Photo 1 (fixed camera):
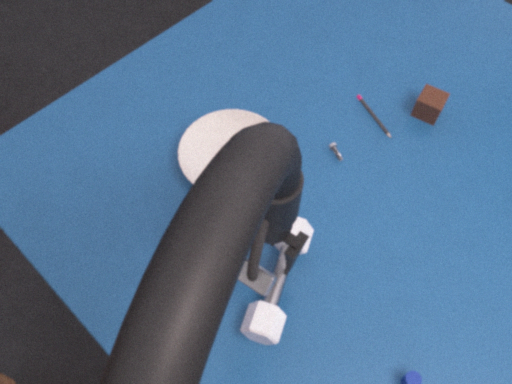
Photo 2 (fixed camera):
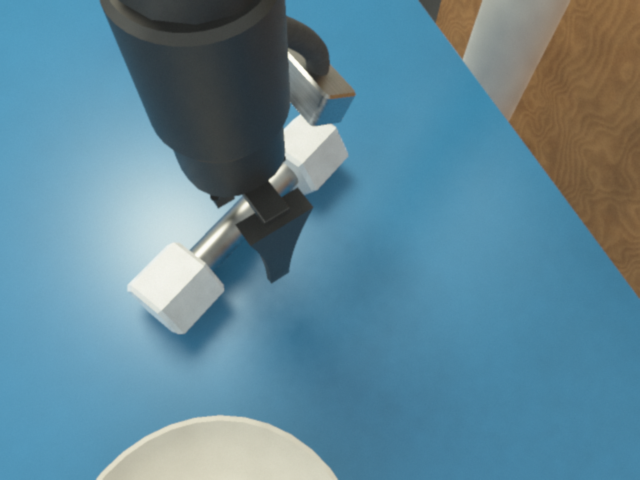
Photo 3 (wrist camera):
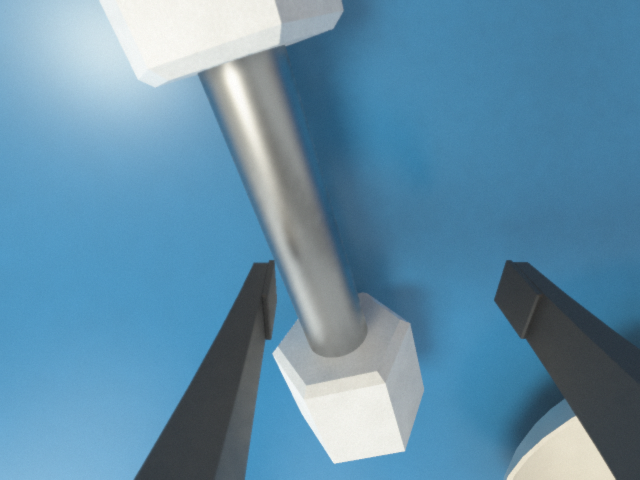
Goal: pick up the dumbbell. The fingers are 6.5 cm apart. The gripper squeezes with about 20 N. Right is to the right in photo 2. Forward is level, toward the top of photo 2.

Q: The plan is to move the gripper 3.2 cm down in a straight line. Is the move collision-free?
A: No
